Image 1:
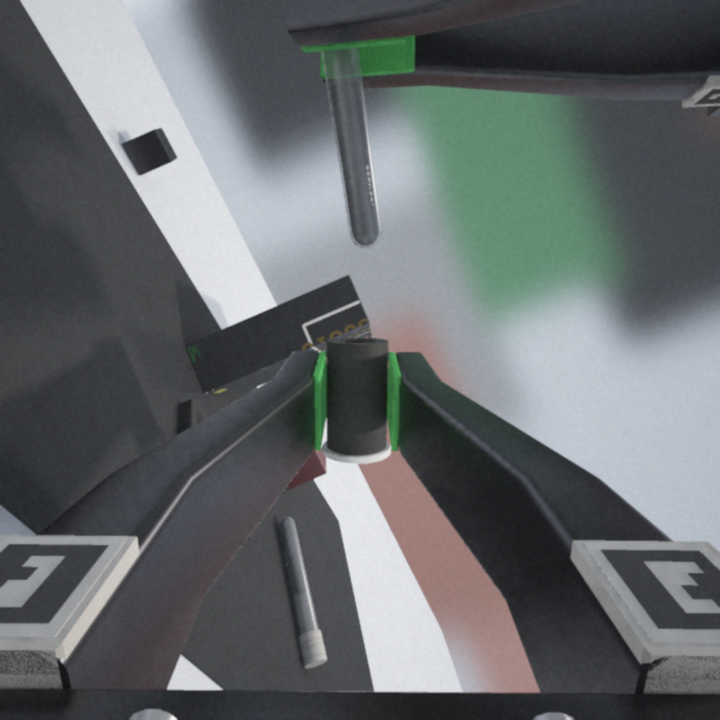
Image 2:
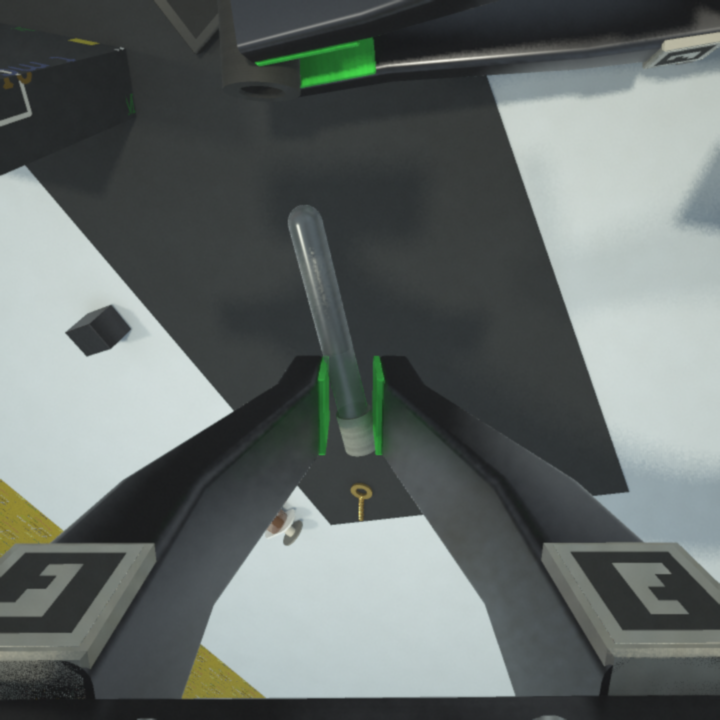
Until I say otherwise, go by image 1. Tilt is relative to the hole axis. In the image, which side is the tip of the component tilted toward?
Right
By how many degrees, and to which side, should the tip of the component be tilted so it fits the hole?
9° to the left
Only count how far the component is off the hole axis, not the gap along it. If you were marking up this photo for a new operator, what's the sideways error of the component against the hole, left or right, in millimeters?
Right, 3 mm
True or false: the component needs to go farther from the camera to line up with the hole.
True
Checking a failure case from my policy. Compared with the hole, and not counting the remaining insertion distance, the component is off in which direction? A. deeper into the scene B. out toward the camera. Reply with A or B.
B
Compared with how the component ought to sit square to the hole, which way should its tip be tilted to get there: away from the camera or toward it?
Toward it
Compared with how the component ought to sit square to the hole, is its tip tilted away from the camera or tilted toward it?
Away from the camera
